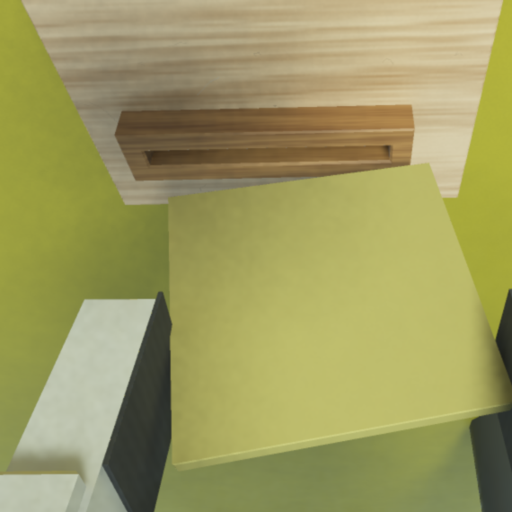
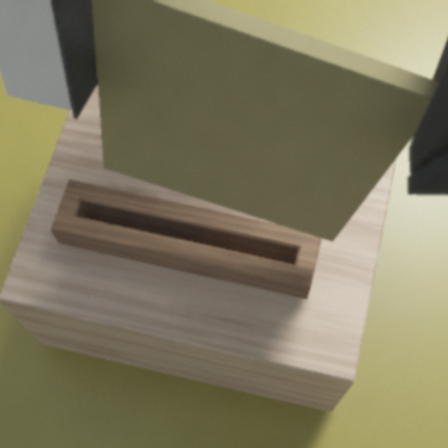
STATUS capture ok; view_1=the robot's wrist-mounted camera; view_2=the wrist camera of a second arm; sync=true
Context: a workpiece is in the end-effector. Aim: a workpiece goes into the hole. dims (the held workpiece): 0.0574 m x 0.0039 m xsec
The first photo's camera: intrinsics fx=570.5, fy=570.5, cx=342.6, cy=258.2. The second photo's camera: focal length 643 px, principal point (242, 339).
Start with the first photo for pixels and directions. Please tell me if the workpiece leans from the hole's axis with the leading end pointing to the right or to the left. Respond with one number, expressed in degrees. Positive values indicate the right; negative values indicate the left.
-9
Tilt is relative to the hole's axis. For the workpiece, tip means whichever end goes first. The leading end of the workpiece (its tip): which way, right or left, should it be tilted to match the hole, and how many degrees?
Right, 9°
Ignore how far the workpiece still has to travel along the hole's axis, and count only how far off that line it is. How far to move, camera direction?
5 mm away from the camera.
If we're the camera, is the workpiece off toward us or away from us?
toward us
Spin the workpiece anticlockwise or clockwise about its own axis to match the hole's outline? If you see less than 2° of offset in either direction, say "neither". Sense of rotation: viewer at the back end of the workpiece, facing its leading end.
neither
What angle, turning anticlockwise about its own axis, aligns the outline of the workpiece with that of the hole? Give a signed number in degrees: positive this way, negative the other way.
1
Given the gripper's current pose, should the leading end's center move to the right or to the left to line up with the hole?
left
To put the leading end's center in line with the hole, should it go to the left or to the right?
left
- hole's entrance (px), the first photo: (268, 157)
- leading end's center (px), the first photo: (302, 184)
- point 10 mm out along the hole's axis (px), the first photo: (266, 188)
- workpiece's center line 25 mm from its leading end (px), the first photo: (320, 278)
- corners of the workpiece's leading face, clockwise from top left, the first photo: (168, 196), (428, 162), (426, 174), (172, 208)
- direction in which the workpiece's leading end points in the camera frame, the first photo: [-0.18, -0.81, 0.56]
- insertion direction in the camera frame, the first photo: [-0.02, -0.82, 0.57]
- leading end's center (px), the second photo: (222, 199)
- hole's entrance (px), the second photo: (186, 231)
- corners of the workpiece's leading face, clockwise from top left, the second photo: (108, 154), (336, 228), (332, 242), (103, 168)
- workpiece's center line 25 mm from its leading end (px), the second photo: (239, 142)
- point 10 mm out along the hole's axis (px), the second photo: (183, 212)
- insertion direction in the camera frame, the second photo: [-0.01, 0.30, 0.95]
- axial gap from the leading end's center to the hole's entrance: 13 mm
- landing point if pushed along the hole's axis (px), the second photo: (223, 224)
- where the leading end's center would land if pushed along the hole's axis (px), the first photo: (303, 143)
